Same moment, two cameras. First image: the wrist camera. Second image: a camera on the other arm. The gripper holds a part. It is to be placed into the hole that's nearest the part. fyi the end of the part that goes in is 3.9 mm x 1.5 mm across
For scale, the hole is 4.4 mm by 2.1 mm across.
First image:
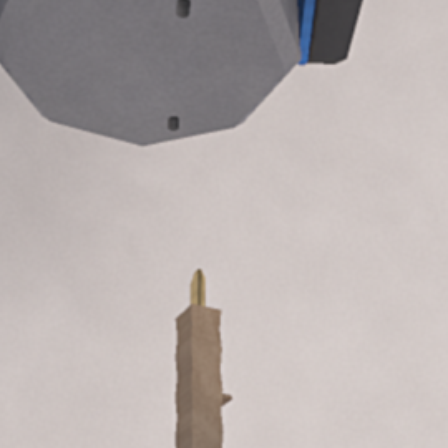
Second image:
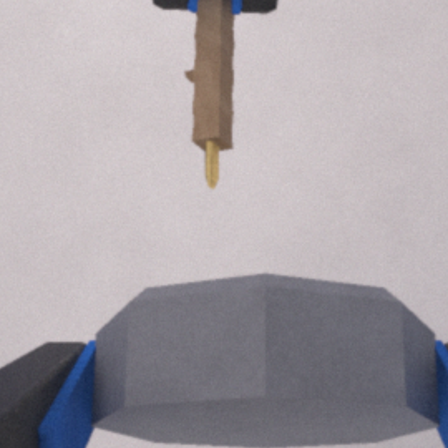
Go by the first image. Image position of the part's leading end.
(197, 271)
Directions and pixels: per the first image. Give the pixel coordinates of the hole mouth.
(173, 123)
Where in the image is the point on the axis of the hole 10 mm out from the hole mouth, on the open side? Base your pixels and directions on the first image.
(173, 173)
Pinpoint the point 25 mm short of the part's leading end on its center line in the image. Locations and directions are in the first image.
(198, 413)
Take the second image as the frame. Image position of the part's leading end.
(211, 187)
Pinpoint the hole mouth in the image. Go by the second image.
(233, 340)
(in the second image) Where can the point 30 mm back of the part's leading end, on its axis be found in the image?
(214, 33)
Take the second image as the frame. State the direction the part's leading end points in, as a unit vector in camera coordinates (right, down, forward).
[0.00, 0.95, -0.31]
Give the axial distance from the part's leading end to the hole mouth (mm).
27 mm
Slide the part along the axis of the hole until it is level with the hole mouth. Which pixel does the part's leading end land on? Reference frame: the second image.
(208, 342)
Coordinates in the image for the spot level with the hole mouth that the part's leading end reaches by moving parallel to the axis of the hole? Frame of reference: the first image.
(196, 129)
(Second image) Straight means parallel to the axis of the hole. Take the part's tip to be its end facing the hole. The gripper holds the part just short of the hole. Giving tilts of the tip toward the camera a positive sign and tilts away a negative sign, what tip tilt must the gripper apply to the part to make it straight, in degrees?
+2.1°
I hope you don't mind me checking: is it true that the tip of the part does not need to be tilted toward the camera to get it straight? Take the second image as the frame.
No
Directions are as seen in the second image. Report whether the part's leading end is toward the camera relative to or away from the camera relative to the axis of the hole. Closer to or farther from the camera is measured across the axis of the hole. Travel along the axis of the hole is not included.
Away
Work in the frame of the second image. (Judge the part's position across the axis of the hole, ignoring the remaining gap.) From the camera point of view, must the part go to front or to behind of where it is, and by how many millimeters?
To front, 2 mm
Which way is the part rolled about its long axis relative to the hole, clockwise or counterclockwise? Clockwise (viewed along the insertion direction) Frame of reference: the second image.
Clockwise
